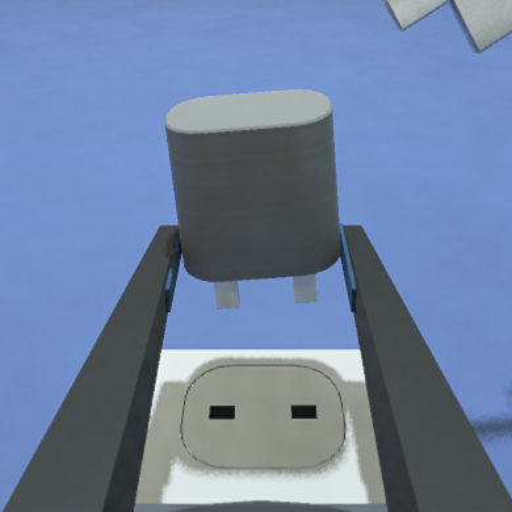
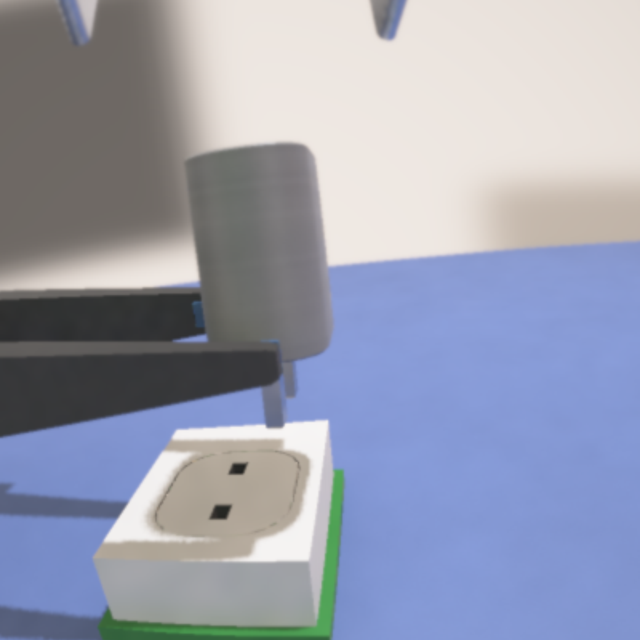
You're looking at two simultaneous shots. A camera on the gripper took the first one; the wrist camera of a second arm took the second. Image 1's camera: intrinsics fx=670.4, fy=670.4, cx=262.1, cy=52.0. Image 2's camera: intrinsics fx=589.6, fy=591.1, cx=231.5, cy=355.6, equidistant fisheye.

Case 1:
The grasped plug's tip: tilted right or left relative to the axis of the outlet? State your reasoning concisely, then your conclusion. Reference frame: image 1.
Tip at (267, 302)
50 mm back along its center line: (251, 139)
If it were straight, that would be at (267, 139)
The difference has a component of 16.5 px left
At about 3.81 px/mm, that's 16.5 / 3.81 = 4.3 mm
Its back end leans asin(4.3 / 50) = 5° that way, so its tip points right
Answer: right
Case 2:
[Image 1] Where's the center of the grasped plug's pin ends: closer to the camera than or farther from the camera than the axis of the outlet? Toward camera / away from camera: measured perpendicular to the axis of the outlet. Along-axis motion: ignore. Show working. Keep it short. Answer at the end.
Image 1: tip at (267, 302), outlet at (263, 412)
Image 2: tip at (283, 409), outlet at (230, 488)
Let g be the gap along the axis, d the offset away from image 1's camera, and s the offset to the right in image 1
s ≈ 1.0 mm
In image 1 it looks 27.5 mm out along the axis: 0.71 g + 0.71 d = 27.5
In image 2 it looks 16.1 mm out along the axis: 0.87 g - 0.15 d - 0.47 s = 16.1
Solving: g = 21.9 mm, d = 16.8 mm
Answer: farther
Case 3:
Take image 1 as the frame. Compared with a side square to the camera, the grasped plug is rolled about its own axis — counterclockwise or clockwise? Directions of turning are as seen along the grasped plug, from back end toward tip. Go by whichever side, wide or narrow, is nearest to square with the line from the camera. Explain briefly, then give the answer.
Across its tip, its midline runs from (217, 305) to (316, 298)
Square to the camera, that would run from (217, 307) to (316, 296)
So it's rolled about 3° clockwise
Answer: clockwise
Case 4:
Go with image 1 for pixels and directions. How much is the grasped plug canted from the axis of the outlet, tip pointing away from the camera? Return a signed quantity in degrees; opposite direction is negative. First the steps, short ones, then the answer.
Tip at (267, 302)
50 mm back along its center line: (251, 139)
If it were straight, that would be at (267, 139)
The difference has a component of 1.2 px farther from the camera
At about 1.58 px/mm, that's 1.2 / 1.58 = 0.8 mm
Its back end leans asin(0.8 / 50) = 1° that way, so its tip points closer to the camera
Answer: -1
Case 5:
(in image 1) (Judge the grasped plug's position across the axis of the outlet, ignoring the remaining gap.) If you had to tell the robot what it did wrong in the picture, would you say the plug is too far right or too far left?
I'd say it's too far right.
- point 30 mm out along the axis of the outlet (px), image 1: (263, 318)
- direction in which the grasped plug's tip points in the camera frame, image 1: [0.09, 0.96, 0.28]
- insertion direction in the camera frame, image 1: [0.00, 0.96, 0.29]
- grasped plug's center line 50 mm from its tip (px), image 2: (259, 194)
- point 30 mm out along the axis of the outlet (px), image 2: (210, 380)
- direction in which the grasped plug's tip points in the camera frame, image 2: [0.12, 0.97, 0.21]
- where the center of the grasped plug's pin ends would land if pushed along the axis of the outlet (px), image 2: (294, 488)
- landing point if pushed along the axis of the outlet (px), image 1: (266, 365)
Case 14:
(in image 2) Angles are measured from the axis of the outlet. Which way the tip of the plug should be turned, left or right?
It should be turned to the right.
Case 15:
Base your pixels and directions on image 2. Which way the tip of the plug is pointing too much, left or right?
It points too much to the left.
